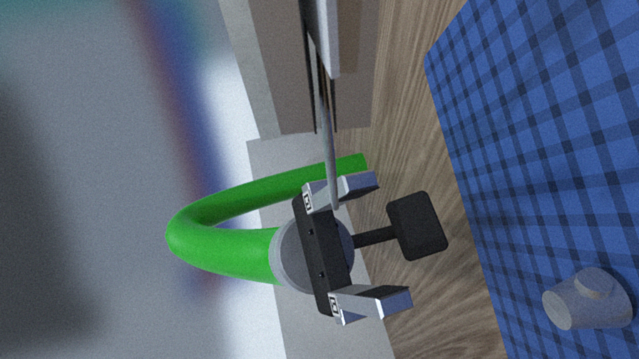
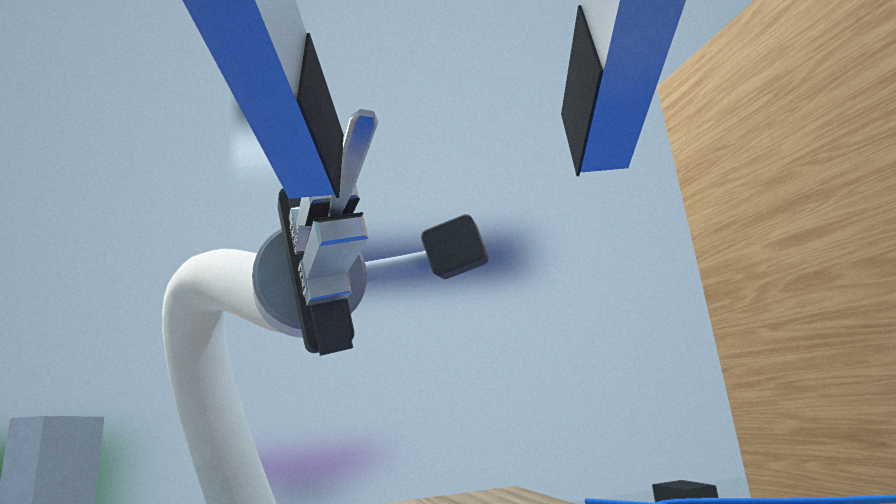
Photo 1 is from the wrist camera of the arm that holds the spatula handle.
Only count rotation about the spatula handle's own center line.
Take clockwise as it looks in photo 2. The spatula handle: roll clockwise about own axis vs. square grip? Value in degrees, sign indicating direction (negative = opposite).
15
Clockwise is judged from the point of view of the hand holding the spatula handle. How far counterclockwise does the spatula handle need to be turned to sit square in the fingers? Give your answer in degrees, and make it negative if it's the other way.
-15
